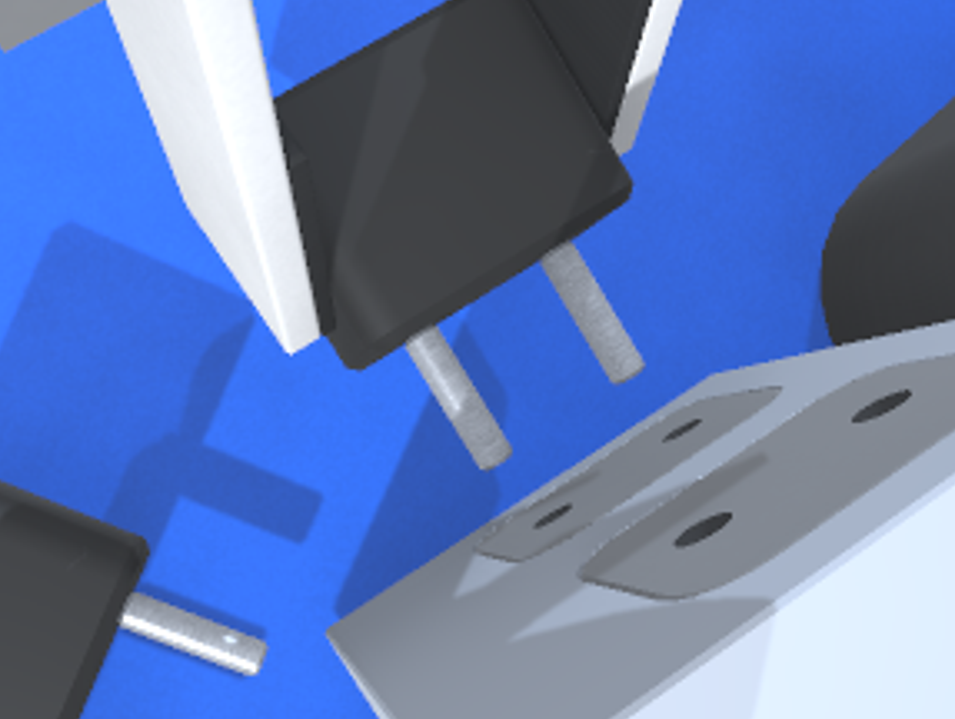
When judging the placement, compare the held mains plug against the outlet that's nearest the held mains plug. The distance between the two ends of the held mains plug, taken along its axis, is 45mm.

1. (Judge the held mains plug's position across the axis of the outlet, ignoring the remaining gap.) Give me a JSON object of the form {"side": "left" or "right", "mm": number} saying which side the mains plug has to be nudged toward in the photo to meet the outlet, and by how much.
{"side": "right", "mm": 2.0}
